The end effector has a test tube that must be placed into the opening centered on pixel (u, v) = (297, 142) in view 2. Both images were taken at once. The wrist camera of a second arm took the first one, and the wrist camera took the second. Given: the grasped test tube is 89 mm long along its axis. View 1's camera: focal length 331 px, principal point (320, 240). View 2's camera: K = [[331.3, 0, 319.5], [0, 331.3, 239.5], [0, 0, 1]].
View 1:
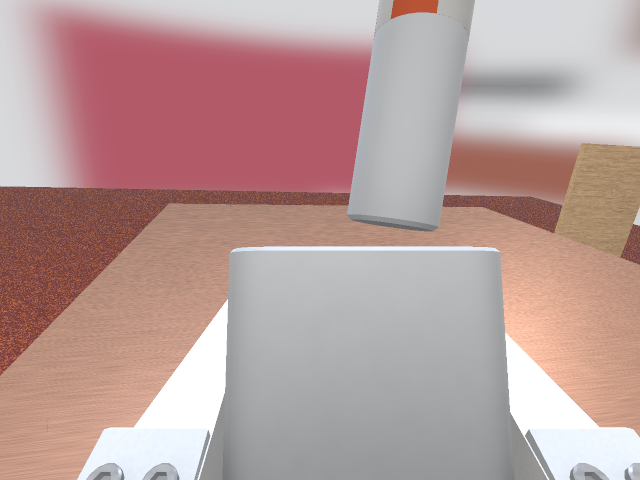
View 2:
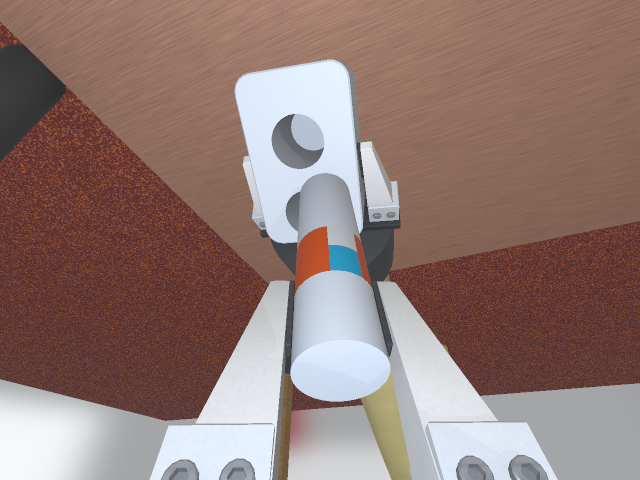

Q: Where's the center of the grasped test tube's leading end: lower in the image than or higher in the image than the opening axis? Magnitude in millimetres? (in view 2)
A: 21.2 mm lower
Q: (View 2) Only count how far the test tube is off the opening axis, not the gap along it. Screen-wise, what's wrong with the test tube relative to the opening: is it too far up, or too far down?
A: It's too far down on the screen.
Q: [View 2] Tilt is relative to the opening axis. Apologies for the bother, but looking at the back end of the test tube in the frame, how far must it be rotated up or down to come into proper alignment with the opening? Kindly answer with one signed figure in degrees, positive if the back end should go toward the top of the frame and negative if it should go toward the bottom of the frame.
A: +6.4°
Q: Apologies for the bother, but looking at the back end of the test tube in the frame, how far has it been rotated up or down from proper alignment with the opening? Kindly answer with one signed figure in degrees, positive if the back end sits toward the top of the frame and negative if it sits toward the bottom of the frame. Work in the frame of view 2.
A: -6.4°
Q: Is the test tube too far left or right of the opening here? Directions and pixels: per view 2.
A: right
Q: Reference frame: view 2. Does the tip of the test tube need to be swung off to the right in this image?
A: Yes.
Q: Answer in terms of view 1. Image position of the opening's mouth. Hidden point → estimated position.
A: (343, 261)
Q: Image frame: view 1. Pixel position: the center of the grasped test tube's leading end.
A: (390, 225)
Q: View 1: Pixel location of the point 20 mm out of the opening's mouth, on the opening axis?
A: (343, 198)
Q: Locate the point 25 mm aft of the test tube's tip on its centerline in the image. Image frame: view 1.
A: (406, 123)
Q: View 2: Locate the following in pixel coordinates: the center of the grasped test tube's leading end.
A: (324, 195)
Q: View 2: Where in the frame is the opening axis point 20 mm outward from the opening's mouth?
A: (287, 152)
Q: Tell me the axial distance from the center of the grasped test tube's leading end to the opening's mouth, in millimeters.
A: 7.6
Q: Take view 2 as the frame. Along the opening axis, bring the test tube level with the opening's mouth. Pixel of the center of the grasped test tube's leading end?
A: (326, 190)
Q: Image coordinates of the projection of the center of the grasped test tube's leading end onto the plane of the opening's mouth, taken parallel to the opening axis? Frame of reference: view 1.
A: (391, 256)
